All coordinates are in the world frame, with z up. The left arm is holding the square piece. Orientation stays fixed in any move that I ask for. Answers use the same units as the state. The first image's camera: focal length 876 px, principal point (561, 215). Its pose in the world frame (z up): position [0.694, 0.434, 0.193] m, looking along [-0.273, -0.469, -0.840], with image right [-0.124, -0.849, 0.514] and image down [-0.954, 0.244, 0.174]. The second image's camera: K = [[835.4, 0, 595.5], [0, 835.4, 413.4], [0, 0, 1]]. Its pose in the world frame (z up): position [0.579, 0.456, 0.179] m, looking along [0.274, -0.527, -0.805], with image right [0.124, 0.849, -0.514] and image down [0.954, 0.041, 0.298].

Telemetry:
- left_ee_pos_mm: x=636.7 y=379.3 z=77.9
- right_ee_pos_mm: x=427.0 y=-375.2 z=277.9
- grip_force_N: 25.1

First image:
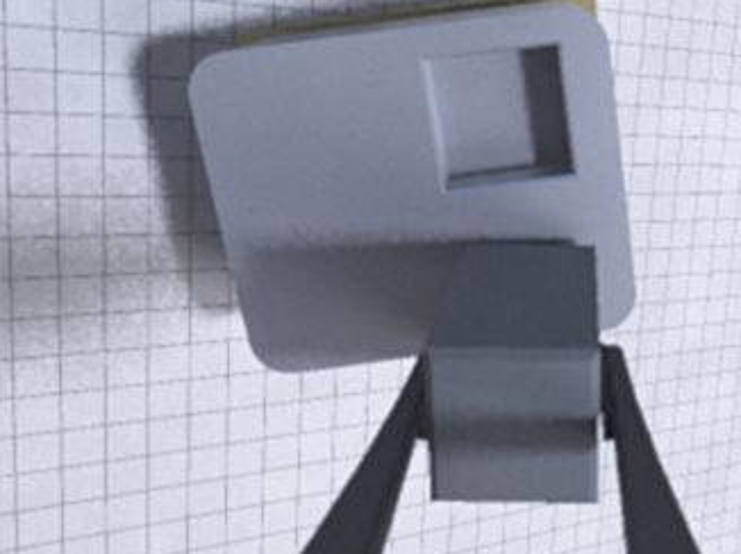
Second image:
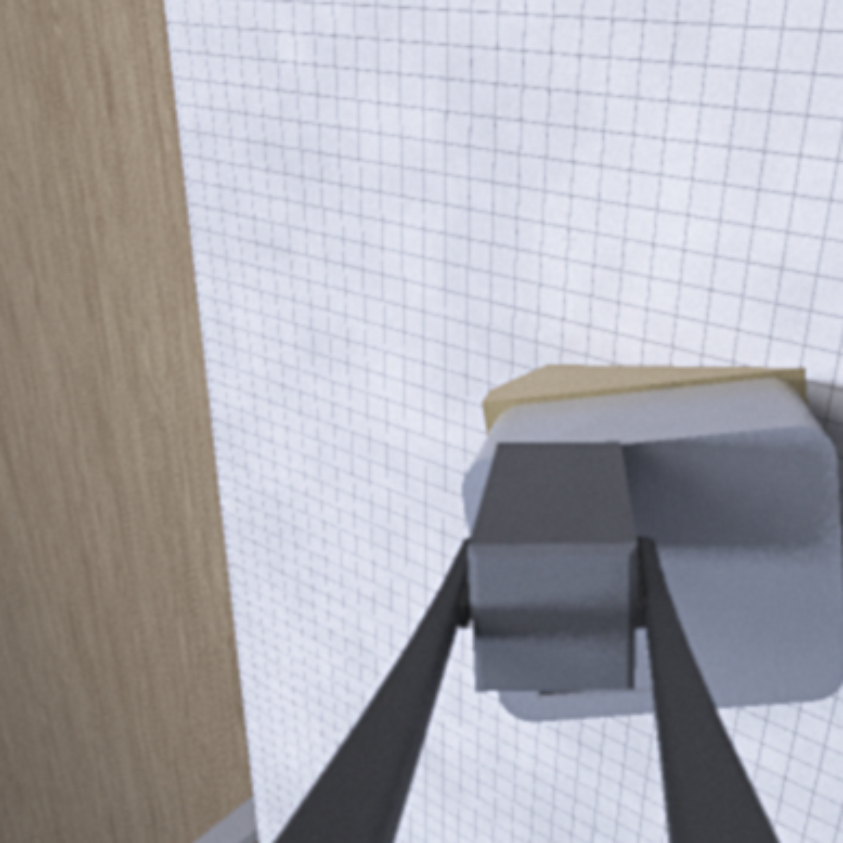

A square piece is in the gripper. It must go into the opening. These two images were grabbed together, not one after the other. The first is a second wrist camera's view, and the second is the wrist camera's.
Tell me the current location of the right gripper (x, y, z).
x=427.0 y=-375.2 z=277.9
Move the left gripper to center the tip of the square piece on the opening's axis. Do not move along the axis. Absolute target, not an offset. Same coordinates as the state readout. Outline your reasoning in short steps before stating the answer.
Now at x=636.7 y=379.3 z=77.9
Move by x=33.5 y=0.9 z=-0.5
x: 636.7 + 33.5 = 670.2
y: 379.3 + 0.9 = 380.2
z: 77.9 - 0.5 = 77.4
Answer: x=670.2 y=380.2 z=77.4
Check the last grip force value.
25.1 N
